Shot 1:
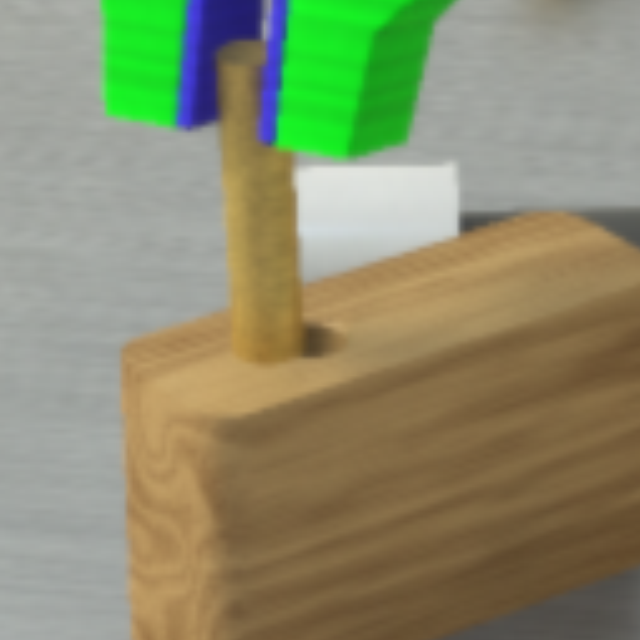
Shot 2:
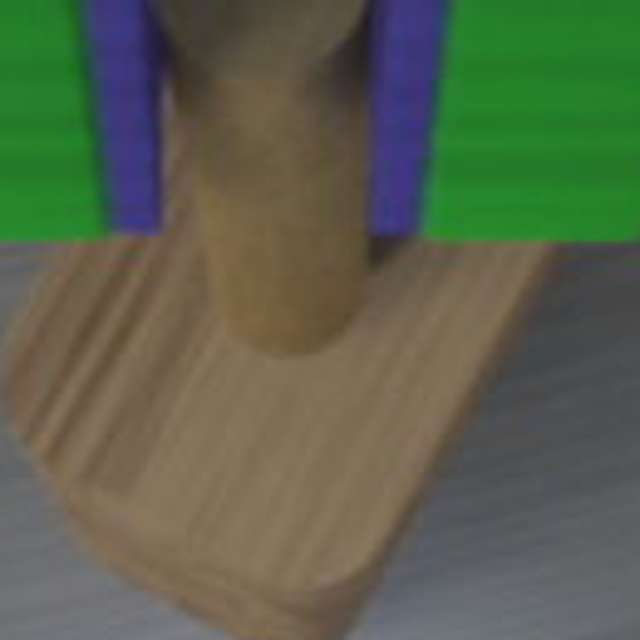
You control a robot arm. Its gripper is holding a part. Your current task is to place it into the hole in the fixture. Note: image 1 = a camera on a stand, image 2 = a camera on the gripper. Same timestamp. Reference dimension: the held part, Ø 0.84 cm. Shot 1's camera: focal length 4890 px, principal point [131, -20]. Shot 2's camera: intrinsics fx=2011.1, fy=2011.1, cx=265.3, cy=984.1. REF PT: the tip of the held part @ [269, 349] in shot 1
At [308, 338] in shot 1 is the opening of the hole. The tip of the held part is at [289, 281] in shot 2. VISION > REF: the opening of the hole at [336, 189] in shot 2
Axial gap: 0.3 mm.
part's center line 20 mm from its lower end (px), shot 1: [259, 191]
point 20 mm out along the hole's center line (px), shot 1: [305, 182]
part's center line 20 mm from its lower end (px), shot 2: [276, 143]
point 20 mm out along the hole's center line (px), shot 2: [351, 37]
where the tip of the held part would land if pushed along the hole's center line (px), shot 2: [289, 283]
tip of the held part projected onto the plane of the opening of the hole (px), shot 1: [269, 352]
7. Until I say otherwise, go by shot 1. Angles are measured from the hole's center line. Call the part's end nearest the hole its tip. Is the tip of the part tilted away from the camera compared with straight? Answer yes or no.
no
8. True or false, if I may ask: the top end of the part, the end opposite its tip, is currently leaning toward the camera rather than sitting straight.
False
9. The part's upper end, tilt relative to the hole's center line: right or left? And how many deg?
2 deg left
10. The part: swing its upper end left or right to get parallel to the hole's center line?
right
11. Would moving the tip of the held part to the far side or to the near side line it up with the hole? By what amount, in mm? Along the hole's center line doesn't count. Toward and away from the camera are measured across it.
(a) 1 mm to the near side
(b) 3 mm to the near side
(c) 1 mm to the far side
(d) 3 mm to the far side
d
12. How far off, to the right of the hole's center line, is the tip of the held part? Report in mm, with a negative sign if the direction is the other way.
-5
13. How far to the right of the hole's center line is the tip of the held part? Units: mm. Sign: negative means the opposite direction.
-5
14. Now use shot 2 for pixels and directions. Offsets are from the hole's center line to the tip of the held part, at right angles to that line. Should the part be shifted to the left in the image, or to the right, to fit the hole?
It should be shifted to the right.
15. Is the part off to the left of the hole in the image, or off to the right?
It's off to the left.
